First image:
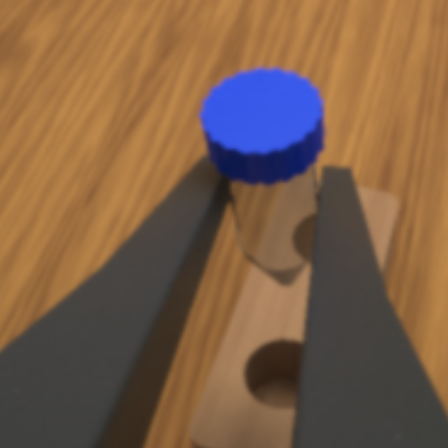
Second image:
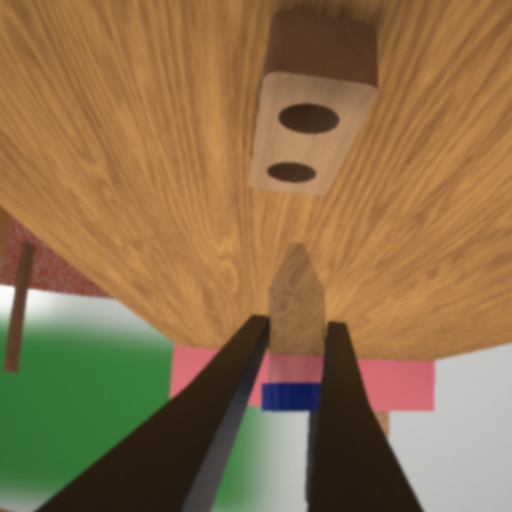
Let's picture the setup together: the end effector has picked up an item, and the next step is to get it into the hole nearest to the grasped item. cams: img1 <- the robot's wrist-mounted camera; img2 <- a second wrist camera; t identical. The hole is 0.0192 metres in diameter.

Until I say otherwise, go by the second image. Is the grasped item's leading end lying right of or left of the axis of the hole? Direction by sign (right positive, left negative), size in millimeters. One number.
-1.3
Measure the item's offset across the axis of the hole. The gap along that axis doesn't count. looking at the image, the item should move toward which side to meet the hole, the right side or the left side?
the right side
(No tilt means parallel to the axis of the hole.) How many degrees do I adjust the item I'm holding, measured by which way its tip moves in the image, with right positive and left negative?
3.7°
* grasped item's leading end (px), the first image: [286, 278]
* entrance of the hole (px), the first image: [284, 373]
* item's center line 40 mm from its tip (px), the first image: [265, 137]
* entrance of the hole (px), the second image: [308, 119]
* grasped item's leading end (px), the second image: [296, 243]
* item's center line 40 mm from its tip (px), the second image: [297, 387]
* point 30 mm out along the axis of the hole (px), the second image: [302, 209]
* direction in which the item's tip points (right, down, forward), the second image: [-0.02, -0.95, 0.31]
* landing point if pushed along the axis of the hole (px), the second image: [304, 119]
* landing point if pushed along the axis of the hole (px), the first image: [290, 373]
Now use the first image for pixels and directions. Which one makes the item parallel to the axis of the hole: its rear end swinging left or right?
right
